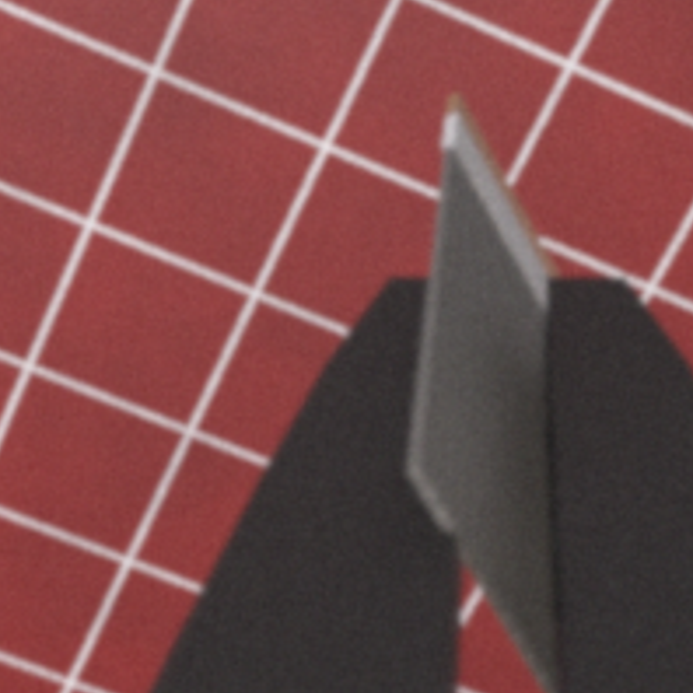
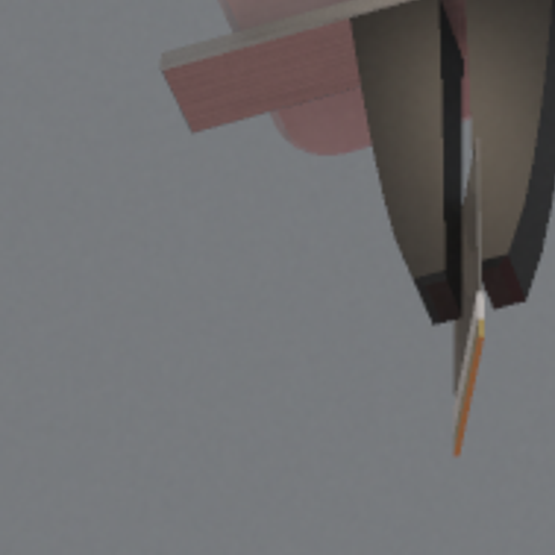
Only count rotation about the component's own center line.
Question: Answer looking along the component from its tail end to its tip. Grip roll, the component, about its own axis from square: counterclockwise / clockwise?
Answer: counterclockwise
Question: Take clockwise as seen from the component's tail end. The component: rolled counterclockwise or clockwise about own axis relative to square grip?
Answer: counterclockwise
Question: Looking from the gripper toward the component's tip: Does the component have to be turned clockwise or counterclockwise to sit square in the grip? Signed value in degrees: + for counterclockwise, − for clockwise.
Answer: -27.0
